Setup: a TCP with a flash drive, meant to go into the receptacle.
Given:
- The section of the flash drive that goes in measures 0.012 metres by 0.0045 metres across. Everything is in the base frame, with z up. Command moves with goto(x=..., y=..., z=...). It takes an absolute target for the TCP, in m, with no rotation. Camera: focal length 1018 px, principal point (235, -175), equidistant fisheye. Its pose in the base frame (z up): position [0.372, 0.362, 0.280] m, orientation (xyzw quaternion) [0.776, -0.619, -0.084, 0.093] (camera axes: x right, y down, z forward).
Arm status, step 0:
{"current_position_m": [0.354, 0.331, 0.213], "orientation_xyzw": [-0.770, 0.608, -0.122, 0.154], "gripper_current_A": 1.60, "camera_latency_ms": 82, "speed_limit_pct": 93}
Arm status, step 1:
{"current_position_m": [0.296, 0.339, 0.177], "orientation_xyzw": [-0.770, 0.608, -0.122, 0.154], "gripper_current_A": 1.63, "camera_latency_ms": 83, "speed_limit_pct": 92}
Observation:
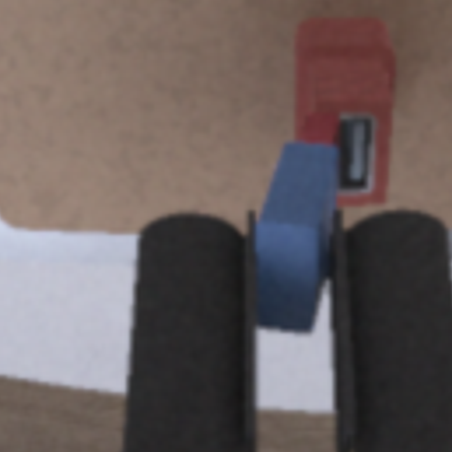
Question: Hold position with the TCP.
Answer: goto(x=0.296, y=0.339, z=0.177)
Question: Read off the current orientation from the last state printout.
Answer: [-0.770, 0.608, -0.122, 0.154]
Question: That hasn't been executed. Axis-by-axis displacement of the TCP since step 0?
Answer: [-0.058, 0.008, -0.036]
